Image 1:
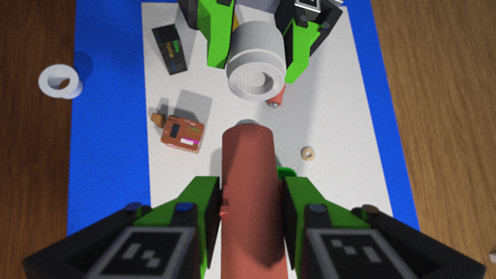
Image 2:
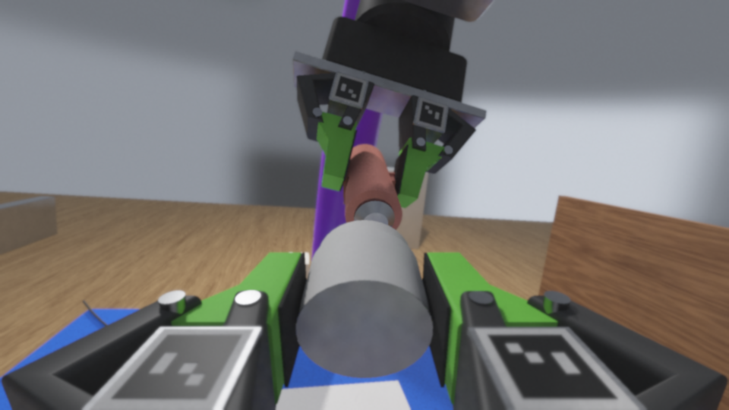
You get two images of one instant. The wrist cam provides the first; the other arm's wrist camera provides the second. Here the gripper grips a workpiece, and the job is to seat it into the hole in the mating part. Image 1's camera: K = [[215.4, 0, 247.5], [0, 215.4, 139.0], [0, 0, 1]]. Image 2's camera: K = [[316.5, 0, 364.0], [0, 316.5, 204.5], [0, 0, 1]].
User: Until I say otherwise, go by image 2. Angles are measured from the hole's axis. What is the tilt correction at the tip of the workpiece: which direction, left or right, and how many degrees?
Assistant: Left, 3°
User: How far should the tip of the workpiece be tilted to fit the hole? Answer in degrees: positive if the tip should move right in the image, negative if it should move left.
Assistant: -3°
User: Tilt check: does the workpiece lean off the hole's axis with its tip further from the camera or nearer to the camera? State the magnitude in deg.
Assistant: 0°
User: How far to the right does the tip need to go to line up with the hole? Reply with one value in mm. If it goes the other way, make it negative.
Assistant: -4.4
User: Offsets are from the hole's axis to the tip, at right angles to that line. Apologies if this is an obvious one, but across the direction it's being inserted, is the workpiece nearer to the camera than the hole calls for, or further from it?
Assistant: further
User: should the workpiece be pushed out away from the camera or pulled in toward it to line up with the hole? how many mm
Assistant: pulled in toward the camera, 1.4 mm
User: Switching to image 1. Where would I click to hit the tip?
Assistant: (247, 124)
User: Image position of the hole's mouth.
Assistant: (256, 84)
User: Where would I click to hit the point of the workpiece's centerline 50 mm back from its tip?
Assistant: (252, 234)
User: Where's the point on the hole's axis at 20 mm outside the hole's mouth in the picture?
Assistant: (256, 114)
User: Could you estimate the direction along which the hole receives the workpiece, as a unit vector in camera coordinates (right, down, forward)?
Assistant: [0.01, -0.89, 0.46]
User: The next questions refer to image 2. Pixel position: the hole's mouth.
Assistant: (364, 260)
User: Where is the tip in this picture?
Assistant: (375, 224)
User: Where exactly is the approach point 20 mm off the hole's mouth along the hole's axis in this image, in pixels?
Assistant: (364, 229)
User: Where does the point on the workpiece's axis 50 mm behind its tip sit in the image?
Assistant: (367, 178)
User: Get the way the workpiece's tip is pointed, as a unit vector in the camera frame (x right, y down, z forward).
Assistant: [0.06, 0.45, -0.89]
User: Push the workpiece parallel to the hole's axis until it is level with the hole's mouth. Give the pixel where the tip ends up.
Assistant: (377, 263)
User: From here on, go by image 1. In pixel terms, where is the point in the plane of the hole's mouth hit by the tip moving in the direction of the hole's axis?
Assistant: (247, 84)
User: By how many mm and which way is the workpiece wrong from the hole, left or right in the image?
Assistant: 4.6 mm left
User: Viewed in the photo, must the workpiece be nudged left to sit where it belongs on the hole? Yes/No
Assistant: No
